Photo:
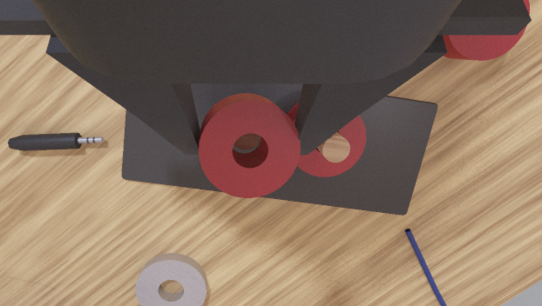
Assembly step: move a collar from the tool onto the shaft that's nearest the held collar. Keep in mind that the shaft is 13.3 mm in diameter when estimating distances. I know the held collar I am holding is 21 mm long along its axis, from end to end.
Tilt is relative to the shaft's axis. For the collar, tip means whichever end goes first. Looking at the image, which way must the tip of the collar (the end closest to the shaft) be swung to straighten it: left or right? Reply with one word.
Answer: right
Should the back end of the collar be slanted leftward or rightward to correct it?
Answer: It should be slanted leftward.
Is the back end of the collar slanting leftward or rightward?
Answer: It slants rightward.
